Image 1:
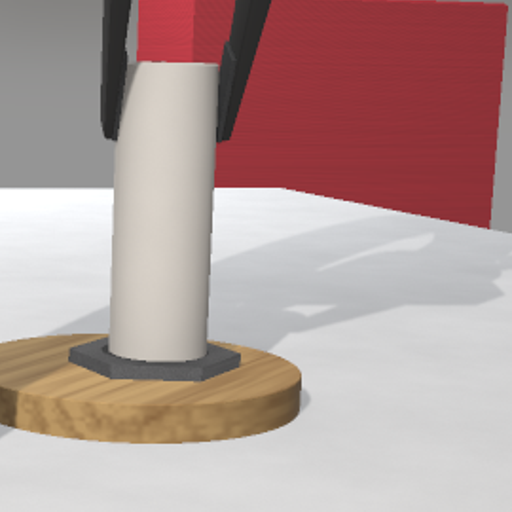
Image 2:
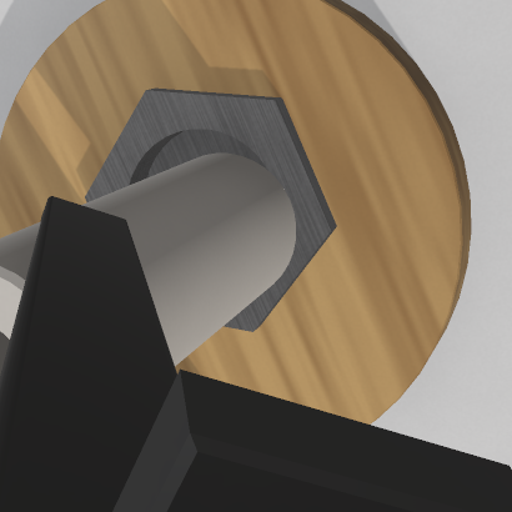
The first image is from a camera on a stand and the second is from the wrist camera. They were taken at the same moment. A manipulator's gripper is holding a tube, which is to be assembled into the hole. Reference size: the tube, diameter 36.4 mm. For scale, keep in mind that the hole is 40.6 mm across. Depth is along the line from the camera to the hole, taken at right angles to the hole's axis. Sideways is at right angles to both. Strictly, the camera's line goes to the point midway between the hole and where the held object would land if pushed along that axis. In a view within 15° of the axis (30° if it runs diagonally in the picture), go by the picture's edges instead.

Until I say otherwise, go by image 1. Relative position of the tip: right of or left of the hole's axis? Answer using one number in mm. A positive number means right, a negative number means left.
+1.1

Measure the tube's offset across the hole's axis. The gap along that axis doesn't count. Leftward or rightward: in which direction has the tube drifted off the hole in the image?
Rightward

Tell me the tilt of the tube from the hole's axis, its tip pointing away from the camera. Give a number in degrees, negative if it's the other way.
0

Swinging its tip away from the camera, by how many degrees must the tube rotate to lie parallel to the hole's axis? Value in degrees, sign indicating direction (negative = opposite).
0

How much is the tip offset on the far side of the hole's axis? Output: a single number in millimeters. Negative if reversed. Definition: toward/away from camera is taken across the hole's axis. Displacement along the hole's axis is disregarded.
-7.1

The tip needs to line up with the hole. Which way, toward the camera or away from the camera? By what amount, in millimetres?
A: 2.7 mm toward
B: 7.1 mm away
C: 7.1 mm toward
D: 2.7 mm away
B
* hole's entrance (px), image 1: (154, 350)
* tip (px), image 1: (157, 351)
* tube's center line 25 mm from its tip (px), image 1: (160, 285)
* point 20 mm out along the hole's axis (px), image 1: (156, 298)
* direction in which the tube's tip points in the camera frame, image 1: [-0.02, 0.98, 0.20]
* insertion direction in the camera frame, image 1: [-0.02, 0.98, 0.19]
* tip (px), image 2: (222, 228)
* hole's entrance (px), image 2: (200, 213)
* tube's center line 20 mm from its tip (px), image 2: (191, 247)
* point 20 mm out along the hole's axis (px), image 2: (167, 230)
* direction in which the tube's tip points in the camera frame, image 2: [0.48, -0.34, 0.81]
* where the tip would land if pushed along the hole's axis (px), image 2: (224, 227)
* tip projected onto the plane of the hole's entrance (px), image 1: (157, 354)
